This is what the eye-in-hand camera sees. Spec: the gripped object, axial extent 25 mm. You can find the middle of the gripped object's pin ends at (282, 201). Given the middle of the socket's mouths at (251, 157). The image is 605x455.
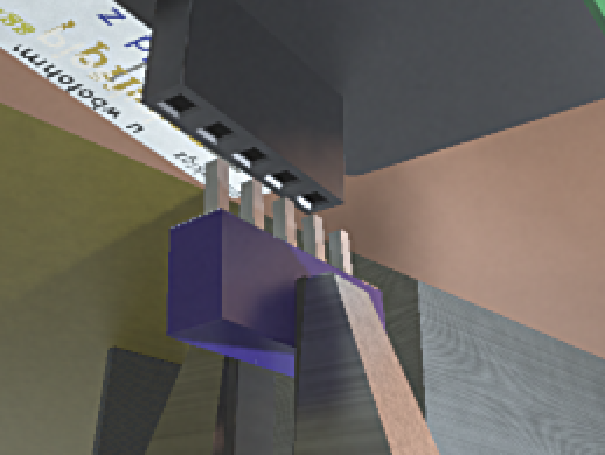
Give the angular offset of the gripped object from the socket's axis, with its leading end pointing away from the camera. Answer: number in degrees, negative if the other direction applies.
-1
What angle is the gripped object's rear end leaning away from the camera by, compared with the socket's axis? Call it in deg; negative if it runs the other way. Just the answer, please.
1
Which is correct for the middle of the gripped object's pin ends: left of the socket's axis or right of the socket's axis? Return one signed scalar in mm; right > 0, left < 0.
5
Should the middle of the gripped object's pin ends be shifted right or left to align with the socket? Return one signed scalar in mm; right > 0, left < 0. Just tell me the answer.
-5
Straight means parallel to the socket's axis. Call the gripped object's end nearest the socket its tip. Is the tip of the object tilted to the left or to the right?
The tip is tilted to the left.
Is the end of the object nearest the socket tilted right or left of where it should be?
left
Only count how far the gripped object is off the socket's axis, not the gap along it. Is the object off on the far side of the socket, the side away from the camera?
Yes
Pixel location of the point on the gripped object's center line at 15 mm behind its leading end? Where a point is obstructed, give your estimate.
(287, 293)
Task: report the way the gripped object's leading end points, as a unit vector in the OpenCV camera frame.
[-0.06, -0.84, 0.53]
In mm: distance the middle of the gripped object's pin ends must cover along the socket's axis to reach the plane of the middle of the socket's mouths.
3 mm
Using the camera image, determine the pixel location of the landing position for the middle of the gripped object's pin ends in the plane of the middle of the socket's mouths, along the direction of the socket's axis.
(283, 187)
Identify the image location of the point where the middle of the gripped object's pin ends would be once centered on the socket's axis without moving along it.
(250, 172)
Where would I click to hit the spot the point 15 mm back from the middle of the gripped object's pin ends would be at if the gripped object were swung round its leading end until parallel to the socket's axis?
(279, 293)
